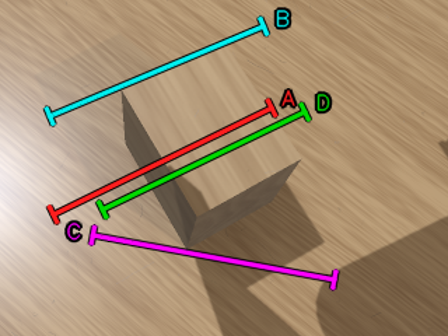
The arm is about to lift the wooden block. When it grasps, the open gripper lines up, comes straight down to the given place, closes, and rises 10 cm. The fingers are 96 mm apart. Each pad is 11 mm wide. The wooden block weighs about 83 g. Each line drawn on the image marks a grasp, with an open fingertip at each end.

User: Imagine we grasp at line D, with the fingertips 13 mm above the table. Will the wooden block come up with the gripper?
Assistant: Yes
